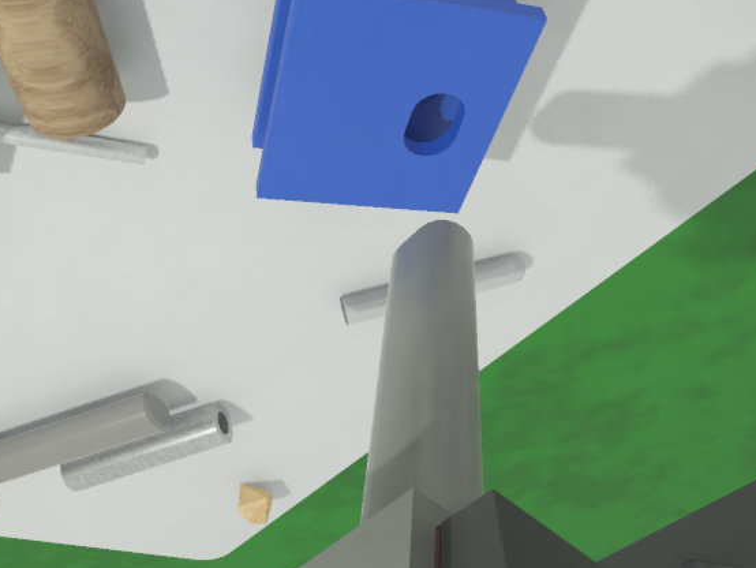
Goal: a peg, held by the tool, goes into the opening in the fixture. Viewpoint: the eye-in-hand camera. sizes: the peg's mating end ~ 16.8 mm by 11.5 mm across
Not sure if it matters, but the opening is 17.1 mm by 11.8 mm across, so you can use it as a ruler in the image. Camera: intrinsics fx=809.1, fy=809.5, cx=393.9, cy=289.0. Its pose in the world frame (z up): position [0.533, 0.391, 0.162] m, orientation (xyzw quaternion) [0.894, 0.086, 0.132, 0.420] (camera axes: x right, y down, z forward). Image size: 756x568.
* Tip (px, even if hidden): [432, 253]
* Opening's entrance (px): [434, 125]
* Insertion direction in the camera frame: [-0.16, -0.77, 0.61]
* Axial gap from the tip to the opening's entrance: 0.0352 m
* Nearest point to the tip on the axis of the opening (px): [470, 248]
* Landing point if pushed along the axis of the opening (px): [400, 129]
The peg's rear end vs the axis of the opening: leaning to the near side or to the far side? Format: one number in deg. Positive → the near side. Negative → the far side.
20.2
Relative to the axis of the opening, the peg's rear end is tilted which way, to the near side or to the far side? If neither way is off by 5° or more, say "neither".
Near side
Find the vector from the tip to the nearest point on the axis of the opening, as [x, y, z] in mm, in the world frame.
[7.0, 2.0, 0.0]
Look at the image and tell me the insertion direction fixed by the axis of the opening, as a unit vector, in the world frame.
[0.00, 0.00, -1.00]
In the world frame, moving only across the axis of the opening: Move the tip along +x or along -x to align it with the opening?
+x
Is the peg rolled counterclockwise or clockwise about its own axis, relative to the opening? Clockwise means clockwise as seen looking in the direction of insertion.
Clockwise
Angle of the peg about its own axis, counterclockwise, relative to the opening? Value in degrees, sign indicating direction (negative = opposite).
-27.7
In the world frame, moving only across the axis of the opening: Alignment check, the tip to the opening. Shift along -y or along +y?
+y
